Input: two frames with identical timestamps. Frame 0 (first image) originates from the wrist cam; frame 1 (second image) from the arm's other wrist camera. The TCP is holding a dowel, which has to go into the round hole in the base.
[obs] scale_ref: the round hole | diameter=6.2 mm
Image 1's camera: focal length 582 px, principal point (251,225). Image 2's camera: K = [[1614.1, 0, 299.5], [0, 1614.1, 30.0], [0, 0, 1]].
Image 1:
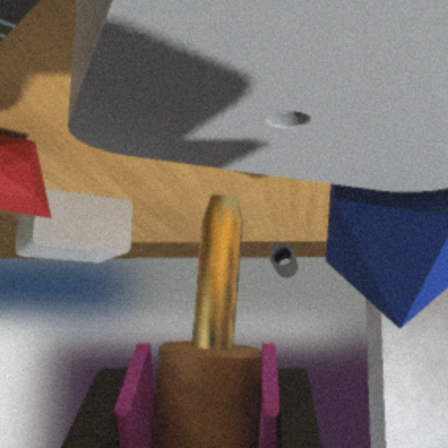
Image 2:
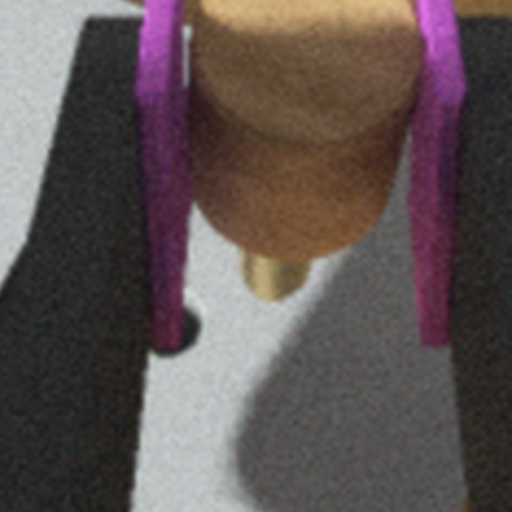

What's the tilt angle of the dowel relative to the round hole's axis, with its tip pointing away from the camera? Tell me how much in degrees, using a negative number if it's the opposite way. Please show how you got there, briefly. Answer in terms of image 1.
Tip at (224,197)
30 mm back along its center line: (207,408)
If it were straight, that would be at (221,412)
The difference has a component of 2.7 px further from the camera
At about 0.95 px/mm, that's 2.7 / 0.95 = 2.8 mm
Its back end leans asin(2.8 / 30) = 5° that way, so its tip points nearer to the camera
Answer: -5
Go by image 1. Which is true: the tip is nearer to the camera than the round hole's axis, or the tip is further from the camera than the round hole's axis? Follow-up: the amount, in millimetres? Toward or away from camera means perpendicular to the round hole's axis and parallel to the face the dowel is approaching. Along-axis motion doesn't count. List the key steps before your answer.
Image 1: tip at (224,197), round hole at (288,120)
Image 2: tip at (272,280), round hole at (168,321)
Let g be the gap along the axis, d the offset away from image 1's camera, and s the offset to the right in image 1
s ≈ -9.4 mm
In image 1 it looks 10.8 mm out along the axis: 0.93 g + 0.37 d + 0.02 s = 10.8
In image 2 it looks 1.0 mm out along the axis: 0.27 g + 0.93 d + 0.26 s = 1.0
Solving: g = 11.7 mm, d = 0.3 mm
Answer: Further, 0.3 mm
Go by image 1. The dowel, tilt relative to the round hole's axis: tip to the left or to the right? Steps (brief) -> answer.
Tip at (224,197)
30 mm back along its center line: (207,408)
If it were straight, that would be at (221,412)
The difference has a component of 15.0 px to the left
At about 7.28 px/mm, that's 15.0 / 7.28 = 2.1 mm
Its back end leans asin(2.1 / 30) = 4° that way, so its tip points to the right
Answer: Right
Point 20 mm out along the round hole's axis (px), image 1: (289,252)
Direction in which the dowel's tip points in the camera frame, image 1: [0.07, -0.99, 0.11]
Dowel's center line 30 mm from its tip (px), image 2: (298,111)
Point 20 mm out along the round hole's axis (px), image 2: (150,253)
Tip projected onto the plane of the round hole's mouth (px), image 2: (273,318)
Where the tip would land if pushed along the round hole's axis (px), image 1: (225,120)
